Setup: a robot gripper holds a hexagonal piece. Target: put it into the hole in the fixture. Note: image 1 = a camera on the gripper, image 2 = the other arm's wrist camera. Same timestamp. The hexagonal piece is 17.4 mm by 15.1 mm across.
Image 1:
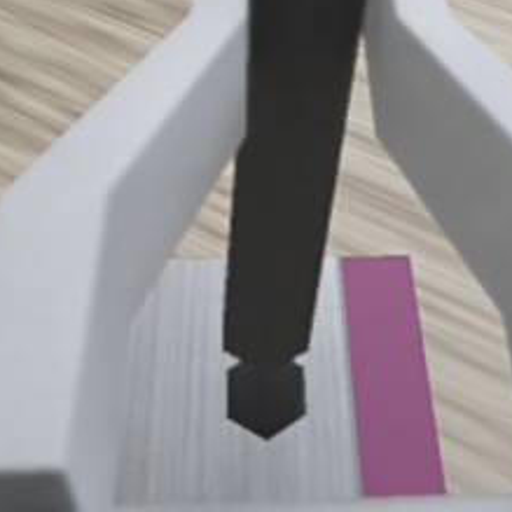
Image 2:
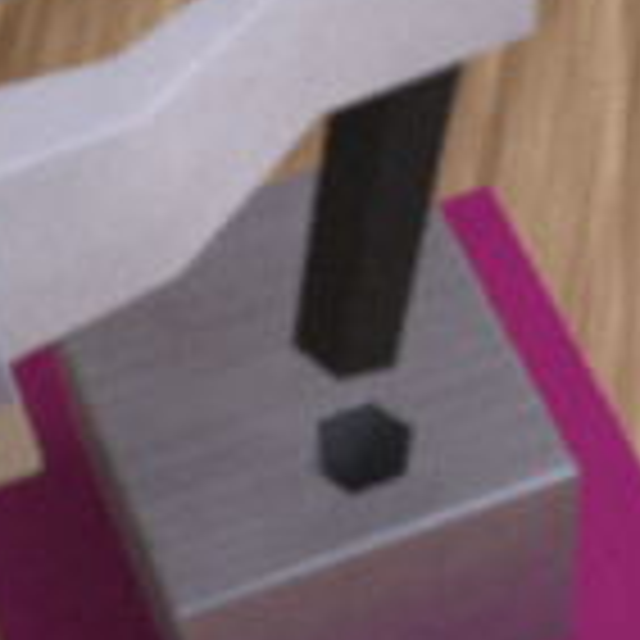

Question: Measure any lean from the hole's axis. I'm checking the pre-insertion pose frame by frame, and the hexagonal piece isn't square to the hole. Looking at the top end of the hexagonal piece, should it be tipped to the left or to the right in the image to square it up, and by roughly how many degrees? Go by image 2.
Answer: To the left, about 10.8°
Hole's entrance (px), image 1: (265, 391)
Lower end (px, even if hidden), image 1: (264, 332)
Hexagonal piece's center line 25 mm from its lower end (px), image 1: (276, 236)
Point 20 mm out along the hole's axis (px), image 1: (268, 347)
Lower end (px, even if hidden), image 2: (346, 338)
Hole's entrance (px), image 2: (359, 446)
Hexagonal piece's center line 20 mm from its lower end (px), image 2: (364, 245)
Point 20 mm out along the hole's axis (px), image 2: (350, 366)
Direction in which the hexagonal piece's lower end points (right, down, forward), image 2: [-0.17, 0.44, 0.88]
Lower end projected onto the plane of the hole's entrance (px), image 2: (358, 442)
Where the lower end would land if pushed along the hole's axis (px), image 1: (261, 390)
